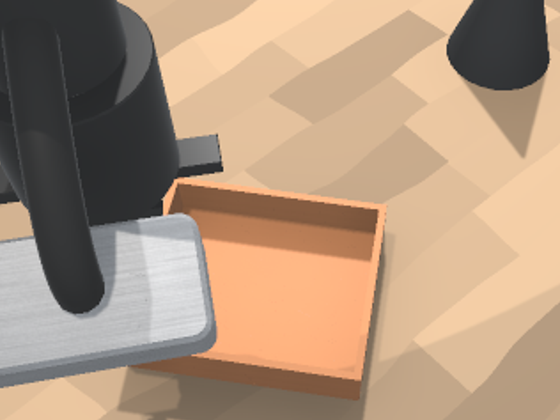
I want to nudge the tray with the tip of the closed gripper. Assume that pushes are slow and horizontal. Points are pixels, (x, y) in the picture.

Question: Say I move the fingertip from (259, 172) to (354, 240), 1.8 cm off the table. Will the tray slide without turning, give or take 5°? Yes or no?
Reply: No

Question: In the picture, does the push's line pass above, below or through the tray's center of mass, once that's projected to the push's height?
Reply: Above it

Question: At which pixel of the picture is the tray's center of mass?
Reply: (261, 287)

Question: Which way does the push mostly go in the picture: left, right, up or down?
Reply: right
